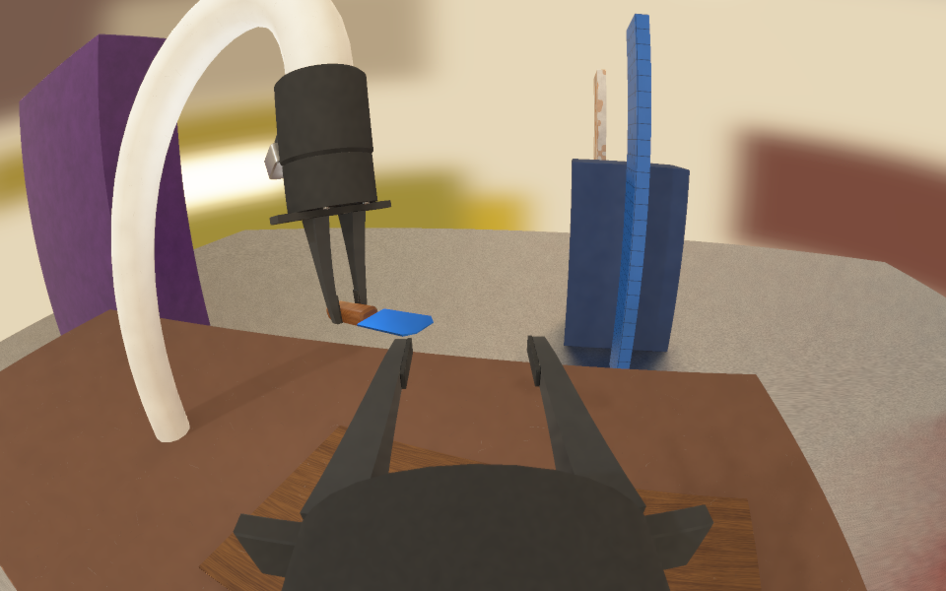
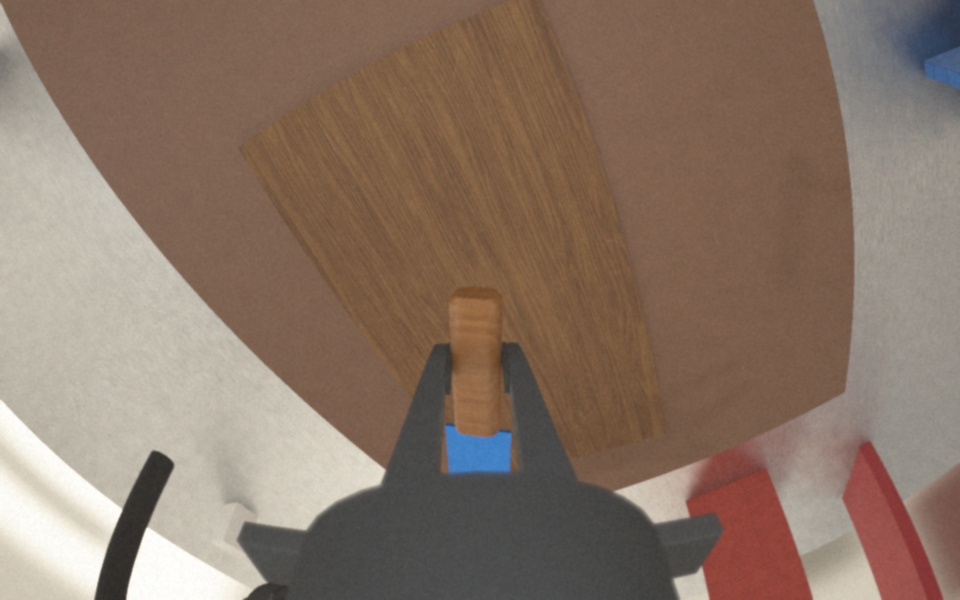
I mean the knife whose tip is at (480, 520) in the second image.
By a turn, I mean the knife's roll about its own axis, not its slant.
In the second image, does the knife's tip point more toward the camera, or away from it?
away

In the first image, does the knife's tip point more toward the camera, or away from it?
toward

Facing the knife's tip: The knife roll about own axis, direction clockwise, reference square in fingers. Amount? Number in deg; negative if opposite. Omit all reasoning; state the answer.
-11
